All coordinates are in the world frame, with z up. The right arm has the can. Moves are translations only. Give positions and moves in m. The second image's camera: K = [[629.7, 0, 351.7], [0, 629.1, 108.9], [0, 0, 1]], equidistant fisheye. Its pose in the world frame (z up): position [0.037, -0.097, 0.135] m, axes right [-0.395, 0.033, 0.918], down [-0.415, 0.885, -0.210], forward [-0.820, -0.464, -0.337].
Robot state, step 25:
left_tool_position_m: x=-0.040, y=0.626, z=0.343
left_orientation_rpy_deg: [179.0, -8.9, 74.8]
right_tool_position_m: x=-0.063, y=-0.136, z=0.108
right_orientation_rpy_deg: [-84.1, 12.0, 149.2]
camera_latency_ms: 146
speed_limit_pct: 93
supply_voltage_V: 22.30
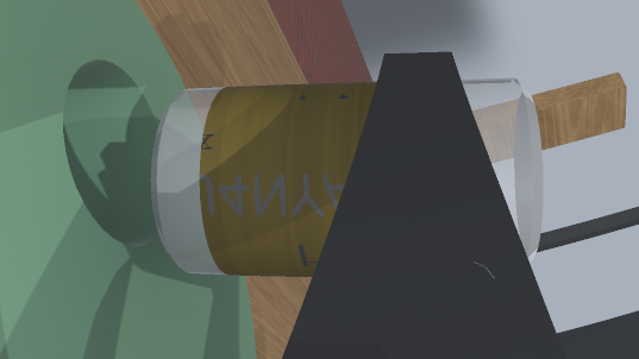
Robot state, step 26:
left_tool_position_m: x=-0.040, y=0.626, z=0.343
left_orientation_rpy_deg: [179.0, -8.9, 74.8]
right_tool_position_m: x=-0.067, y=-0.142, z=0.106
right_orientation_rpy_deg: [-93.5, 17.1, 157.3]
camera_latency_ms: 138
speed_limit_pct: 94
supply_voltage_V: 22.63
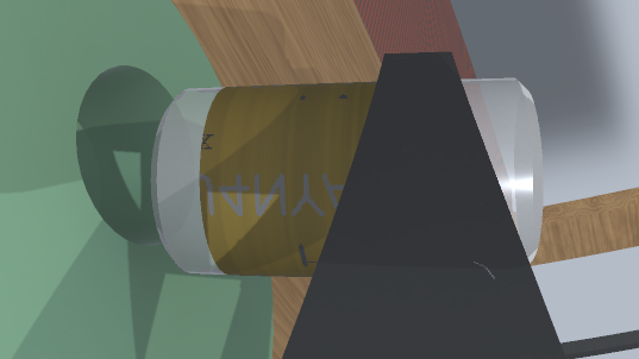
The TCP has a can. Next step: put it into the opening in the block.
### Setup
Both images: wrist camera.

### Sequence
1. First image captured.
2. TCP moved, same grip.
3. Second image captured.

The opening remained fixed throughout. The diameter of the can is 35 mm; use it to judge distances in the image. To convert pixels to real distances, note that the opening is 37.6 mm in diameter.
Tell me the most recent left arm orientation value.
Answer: [179.0, -8.9, 74.8]

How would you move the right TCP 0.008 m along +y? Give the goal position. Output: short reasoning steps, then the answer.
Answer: Now at x=-0.067, y=-0.142, z=0.106
Move by x=0.000, y=0.008, z=0.000
x: -0.067 + 0.000 = -0.067
y: -0.142 + 0.008 = -0.134
z: 0.106 + 0.000 = 0.106
Final answer: x=-0.067, y=-0.134, z=0.106
